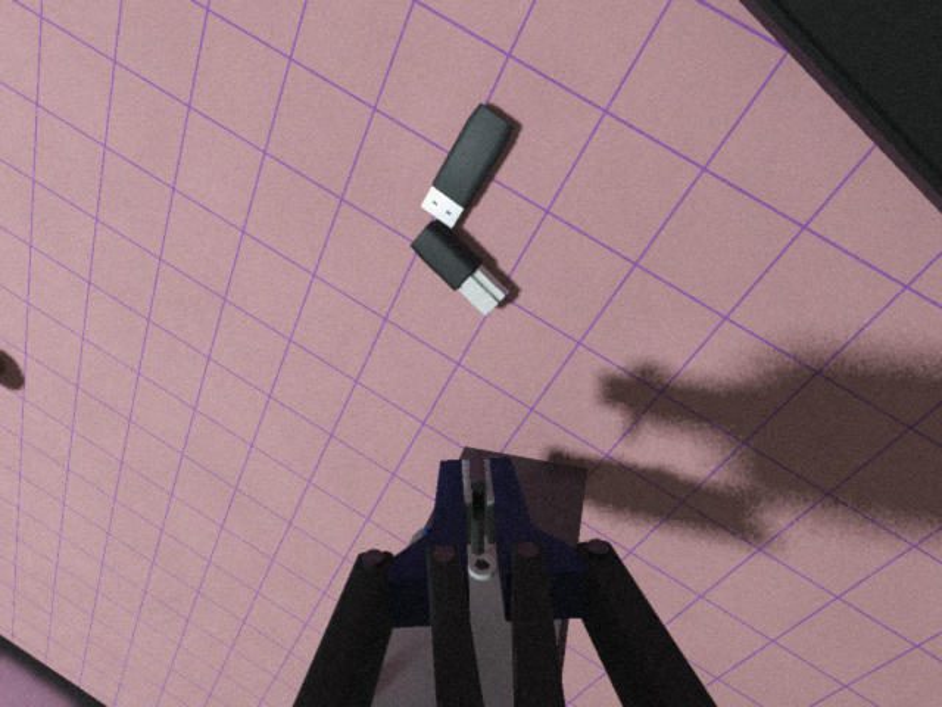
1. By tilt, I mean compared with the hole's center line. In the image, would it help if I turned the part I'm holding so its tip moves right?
No

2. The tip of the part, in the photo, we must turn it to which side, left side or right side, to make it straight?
left

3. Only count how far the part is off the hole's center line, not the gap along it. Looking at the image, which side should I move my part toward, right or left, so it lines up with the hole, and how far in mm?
Right, 1.5 mm

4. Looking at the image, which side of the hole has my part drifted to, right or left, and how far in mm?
Left, 1.5 mm

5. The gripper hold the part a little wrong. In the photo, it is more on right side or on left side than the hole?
Left side

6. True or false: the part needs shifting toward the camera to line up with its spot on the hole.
False

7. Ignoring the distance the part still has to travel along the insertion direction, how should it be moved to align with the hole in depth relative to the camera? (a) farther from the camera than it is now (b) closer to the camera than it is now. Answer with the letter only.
a
